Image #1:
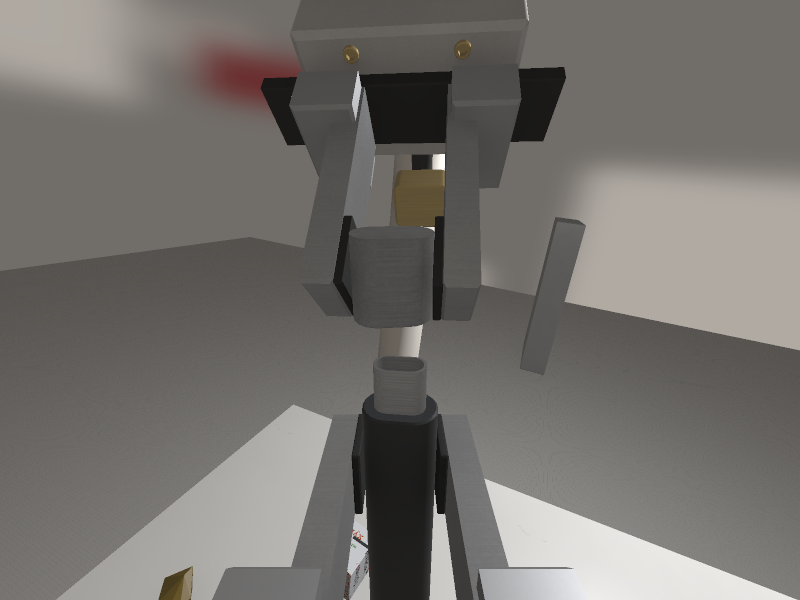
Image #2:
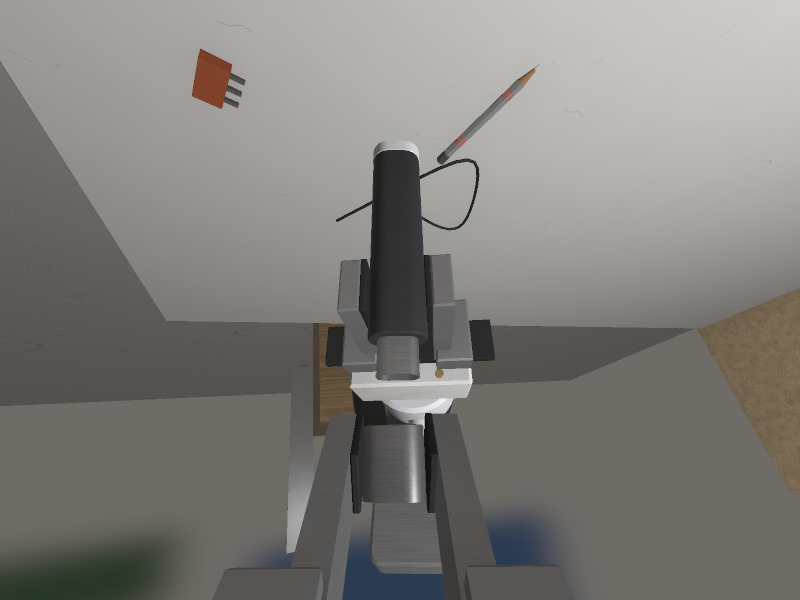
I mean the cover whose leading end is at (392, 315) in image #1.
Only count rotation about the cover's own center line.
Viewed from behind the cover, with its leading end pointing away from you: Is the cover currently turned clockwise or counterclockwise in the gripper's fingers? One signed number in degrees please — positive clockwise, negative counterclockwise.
-12
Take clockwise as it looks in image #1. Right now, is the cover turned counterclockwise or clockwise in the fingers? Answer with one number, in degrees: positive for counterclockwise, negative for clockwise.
12
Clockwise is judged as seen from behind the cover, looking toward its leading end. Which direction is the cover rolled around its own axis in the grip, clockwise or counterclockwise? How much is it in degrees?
Counterclockwise, 12°
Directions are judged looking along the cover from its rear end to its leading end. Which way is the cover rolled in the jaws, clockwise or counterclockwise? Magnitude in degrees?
Counterclockwise, 12°
